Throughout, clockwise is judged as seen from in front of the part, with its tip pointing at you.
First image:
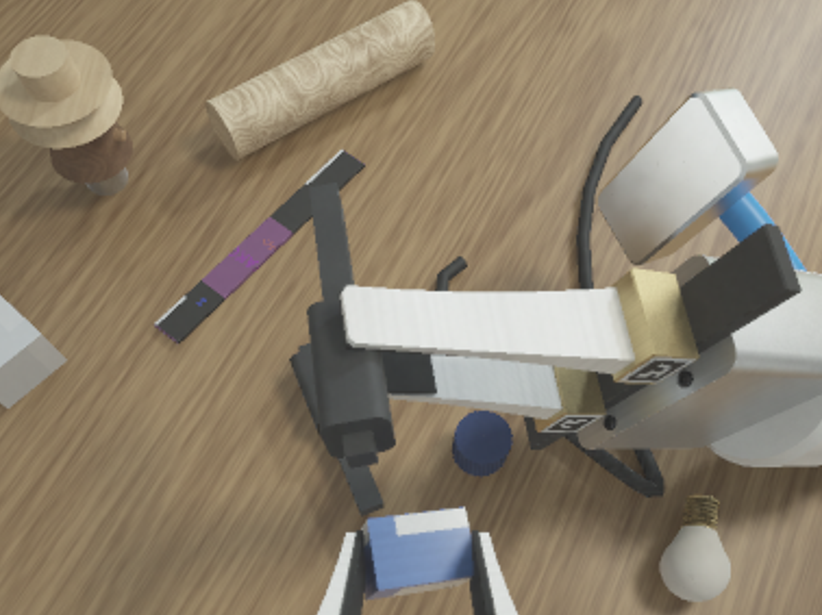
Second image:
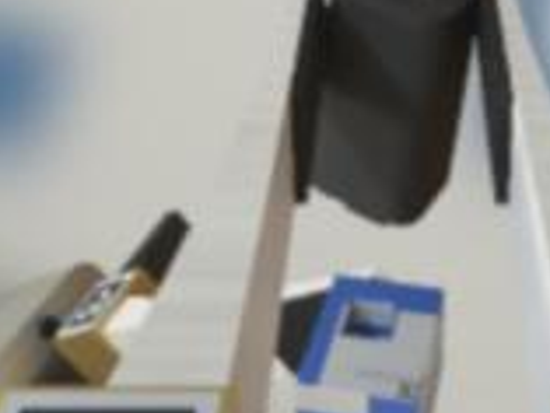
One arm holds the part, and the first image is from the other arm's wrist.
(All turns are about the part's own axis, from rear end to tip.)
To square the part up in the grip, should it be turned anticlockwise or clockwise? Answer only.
Clockwise

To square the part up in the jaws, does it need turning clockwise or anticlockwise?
Clockwise
